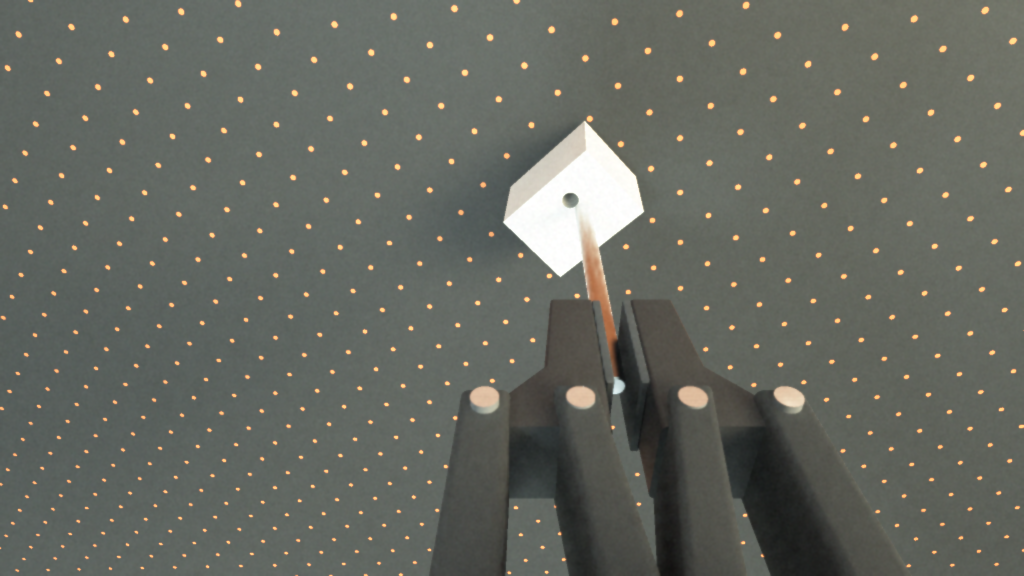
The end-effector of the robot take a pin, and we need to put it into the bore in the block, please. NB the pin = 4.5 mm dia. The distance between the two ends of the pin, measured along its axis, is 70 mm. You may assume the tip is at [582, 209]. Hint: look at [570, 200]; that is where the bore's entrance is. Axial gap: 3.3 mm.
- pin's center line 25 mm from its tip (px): [591, 257]
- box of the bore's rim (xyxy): [561, 192, 579, 208]
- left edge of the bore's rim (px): [561, 200]
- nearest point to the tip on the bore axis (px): [570, 205]
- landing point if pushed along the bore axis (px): [582, 204]
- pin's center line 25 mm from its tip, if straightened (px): [584, 251]
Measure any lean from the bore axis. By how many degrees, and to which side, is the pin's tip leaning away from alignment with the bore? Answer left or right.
4 degrees, left
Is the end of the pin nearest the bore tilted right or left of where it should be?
left
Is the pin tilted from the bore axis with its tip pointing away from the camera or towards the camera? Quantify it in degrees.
5 degrees towards
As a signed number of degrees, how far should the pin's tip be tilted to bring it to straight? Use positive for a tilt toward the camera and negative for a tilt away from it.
-5°
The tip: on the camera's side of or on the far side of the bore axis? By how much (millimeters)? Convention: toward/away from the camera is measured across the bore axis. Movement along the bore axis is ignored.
1.3 mm to the far side
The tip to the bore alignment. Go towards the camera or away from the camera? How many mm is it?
1.3 mm towards
